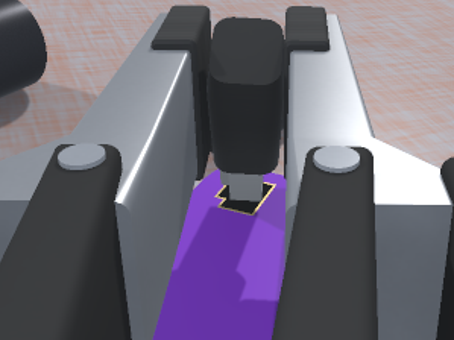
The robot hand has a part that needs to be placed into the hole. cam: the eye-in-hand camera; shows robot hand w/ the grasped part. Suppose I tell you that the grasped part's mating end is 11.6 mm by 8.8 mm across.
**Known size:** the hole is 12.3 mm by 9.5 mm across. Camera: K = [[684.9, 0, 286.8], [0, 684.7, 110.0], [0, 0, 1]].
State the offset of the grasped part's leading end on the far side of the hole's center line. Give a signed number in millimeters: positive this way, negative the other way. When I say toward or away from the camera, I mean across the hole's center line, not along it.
0
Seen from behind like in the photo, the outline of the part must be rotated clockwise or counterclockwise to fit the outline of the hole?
clockwise
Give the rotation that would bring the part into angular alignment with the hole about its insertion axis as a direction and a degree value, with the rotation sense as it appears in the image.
clockwise 20 deg
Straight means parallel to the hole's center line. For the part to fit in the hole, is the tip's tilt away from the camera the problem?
Yes
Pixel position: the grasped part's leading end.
(247, 175)
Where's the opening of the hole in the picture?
(247, 195)
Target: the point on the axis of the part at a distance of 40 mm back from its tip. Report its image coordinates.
(247, 69)
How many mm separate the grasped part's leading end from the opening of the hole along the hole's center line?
5 mm
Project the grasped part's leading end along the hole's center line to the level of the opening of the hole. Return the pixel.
(247, 195)
